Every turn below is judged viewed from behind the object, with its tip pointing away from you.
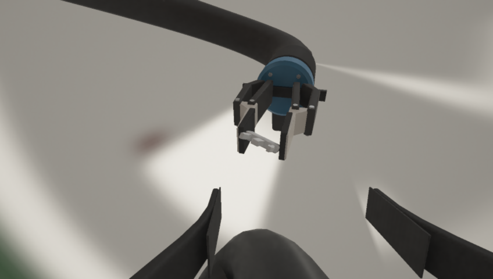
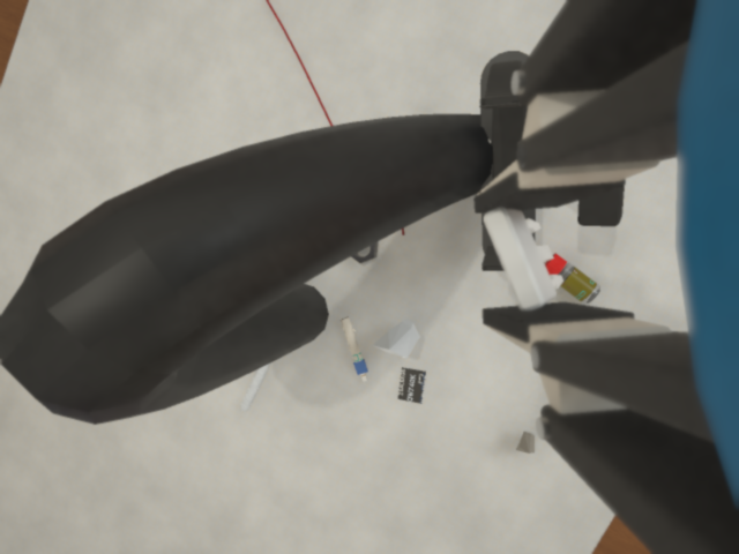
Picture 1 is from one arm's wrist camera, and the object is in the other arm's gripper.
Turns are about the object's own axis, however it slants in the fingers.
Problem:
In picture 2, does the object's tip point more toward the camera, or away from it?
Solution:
Away

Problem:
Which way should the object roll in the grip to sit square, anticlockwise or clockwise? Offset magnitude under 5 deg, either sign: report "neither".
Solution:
Clockwise

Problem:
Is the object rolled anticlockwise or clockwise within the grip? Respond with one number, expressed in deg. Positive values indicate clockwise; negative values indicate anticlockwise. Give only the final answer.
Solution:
-18.0
